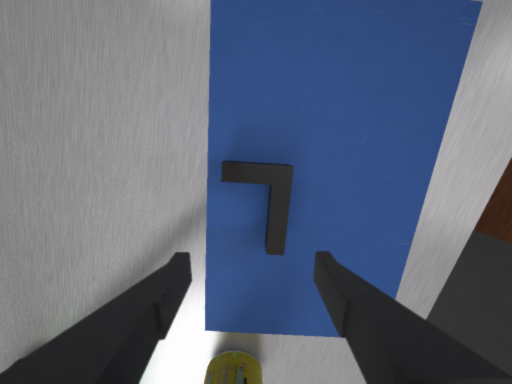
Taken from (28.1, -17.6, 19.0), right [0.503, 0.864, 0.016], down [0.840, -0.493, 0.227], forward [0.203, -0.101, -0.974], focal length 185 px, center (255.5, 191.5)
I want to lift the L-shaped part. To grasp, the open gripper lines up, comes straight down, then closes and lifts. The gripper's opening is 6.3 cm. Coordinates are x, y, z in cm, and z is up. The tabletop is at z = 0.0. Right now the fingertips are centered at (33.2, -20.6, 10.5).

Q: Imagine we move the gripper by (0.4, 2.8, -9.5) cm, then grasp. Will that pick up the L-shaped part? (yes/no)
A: yes

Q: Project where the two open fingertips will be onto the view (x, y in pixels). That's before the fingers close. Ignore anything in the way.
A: (247, 198) and (310, 197)

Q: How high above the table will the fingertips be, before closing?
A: 1.1 cm

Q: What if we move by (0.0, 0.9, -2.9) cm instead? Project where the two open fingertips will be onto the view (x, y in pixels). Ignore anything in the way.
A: (217, 233) and (312, 232)
